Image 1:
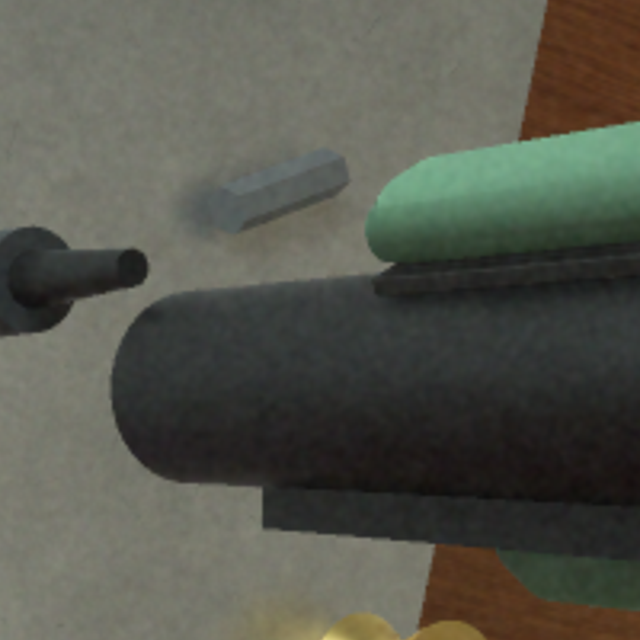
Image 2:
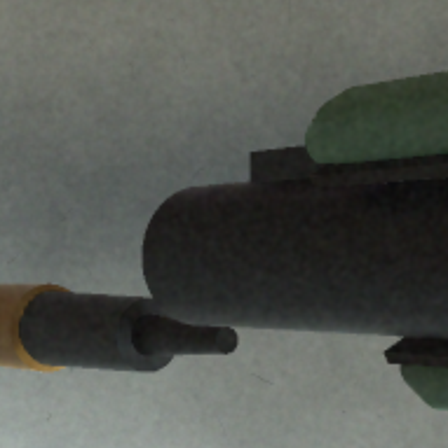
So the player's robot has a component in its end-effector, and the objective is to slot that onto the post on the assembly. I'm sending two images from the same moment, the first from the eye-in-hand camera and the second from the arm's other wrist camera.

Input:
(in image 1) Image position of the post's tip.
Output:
(132, 267)
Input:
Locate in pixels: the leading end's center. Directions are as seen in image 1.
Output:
(188, 387)
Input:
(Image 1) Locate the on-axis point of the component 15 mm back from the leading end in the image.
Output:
(376, 383)
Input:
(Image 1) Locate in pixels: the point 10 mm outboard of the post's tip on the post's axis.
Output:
(247, 253)
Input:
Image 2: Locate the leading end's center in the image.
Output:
(198, 255)
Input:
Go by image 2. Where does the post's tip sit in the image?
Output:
(226, 340)
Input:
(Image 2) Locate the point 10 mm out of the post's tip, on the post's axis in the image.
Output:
(317, 346)
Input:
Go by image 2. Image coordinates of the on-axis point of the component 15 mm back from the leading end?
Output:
(338, 253)
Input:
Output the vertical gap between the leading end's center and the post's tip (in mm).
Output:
0.7
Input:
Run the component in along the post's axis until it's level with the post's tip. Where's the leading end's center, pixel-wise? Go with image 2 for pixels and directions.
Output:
(192, 255)
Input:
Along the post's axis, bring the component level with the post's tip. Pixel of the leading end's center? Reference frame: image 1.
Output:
(181, 387)
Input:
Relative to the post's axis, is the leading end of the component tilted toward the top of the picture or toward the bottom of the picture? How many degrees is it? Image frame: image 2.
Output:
0.0 degrees
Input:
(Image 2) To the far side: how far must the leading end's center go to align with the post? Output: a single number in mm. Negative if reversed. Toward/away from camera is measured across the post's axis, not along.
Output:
+4.0
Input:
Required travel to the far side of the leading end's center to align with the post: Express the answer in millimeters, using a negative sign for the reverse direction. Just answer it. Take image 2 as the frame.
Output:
+4.0
